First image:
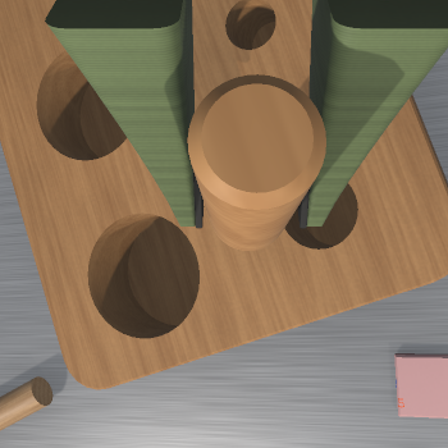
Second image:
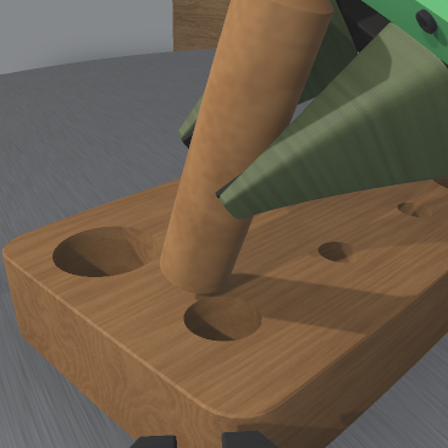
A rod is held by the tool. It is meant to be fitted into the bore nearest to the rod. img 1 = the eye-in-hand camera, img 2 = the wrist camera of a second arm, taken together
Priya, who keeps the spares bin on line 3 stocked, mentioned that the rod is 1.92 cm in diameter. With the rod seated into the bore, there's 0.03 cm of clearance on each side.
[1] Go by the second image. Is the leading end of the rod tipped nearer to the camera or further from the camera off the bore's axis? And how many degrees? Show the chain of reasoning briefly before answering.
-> If it were straight, the rod would be seen about 60° from end-on
It's seen about 46° from end-on
Its tail end leans 60 - 46 = 14° nearer to the camera, so its leading end points further from the camera
=> 14° further

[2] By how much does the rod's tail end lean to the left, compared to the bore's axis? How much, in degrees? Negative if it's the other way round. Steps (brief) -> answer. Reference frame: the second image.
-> Leading end at x=193, y=272
50 mm back along its center line: x=245, y=111
If it were straight, that would be at x=190, y=86
The difference has a component of 54.3 px to the right
At about 4.52 px/mm, that's 54.3 / 4.52 = 12.0 mm
Its tail end leans asin(12.0 / 50) = 14° that way, so its leading end points to the left
=> -14

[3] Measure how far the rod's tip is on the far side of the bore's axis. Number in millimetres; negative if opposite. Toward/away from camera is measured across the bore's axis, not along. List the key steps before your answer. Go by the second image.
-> The second image: leading end at x=193, y=272, bore at x=222, y=317
The first image: leading end at x=248, y=213, bore at x=318, y=209
Let g be the gap along the axis, d the offset away from the second image's camera, and s the offset to the right in the second image
s ≈ -7.6 mm
In the second image it looks 12.1 mm out along the axis: 0.82 g + 0.57 d + 0.02 s = 12.1
In the first image it looks 17.3 mm out along the axis: 0.21 g + 0.92 d - 0.34 s = 17.3
Solving: g = 4.5 mm, d = 15.0 mm
=> 15.0

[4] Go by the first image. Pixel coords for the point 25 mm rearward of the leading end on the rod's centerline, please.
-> x=250, y=198

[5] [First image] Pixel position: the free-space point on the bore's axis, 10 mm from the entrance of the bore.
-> x=309, y=208

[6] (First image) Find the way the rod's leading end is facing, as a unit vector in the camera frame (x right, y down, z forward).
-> [0.00, 0.17, 0.98]

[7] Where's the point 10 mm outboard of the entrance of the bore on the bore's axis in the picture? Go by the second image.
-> x=223, y=283

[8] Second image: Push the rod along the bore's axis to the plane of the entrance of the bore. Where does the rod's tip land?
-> x=193, y=286

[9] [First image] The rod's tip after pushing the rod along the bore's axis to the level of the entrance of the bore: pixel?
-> x=253, y=213

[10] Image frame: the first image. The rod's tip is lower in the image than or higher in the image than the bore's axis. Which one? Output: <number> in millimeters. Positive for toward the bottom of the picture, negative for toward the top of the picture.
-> 1.6

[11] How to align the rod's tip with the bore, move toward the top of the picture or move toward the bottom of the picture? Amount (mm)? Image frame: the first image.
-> 1.6 mm up
